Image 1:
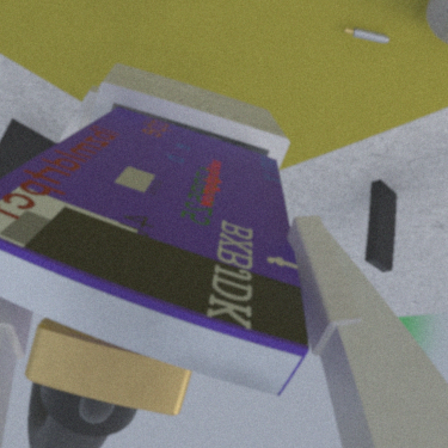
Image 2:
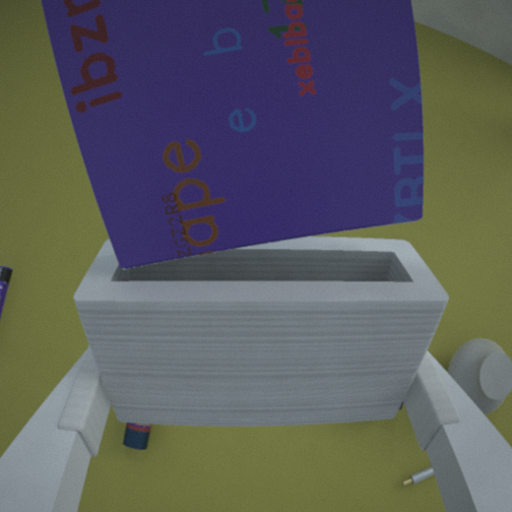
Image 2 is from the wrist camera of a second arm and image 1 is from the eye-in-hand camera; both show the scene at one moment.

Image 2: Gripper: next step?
Swing the gripped notebook's rear end 10.6° right, pivoting on its leading end. Shift the gripped notebook 1.0 mm left and 1.3 mm towards the camera. Then guide it straight in.

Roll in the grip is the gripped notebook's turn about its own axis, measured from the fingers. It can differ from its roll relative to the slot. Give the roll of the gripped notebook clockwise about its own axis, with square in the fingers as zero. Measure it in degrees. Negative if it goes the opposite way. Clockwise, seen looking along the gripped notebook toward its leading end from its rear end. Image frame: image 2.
14.7
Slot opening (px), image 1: [188, 141]
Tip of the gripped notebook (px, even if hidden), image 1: [192, 145]
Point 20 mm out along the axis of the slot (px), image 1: [189, 160]
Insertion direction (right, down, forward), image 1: [0.05, -0.38, 0.92]
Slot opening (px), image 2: [265, 263]
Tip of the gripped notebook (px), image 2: [271, 232]
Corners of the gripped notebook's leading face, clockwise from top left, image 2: [134, 249], [400, 205], [418, 220], [125, 269]
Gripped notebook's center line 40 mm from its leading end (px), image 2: [237, 40]
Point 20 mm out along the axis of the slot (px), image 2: [268, 176]
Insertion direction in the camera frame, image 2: [0.00, 0.80, 0.60]
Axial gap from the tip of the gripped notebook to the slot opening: 7.1 mm
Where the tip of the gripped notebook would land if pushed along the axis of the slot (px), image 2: [269, 261]
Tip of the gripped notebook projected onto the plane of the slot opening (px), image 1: [192, 139]

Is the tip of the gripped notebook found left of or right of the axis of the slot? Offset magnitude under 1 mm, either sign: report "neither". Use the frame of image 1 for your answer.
Right
